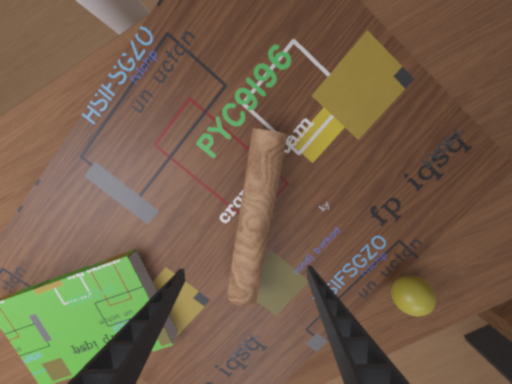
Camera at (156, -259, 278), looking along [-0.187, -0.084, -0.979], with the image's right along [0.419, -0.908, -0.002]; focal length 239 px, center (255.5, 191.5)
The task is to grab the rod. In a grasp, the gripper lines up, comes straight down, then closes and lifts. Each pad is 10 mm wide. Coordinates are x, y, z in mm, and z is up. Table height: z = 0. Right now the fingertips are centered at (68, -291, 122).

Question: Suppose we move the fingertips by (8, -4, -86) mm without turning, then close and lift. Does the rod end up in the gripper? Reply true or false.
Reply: false

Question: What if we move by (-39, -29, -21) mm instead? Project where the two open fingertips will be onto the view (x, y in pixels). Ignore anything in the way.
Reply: (207, 311) and (310, 309)

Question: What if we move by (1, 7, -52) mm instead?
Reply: (194, 240) and (289, 238)

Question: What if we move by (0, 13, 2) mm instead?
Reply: (166, 269) and (291, 266)

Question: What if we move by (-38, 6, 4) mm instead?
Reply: (156, 316) and (276, 314)

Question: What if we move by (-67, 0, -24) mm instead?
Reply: (165, 323) and (266, 321)

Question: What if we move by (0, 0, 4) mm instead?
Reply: (183, 278) and (308, 275)

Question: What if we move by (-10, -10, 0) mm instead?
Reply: (192, 290) and (312, 288)

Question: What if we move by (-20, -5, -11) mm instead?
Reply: (185, 289) and (297, 287)
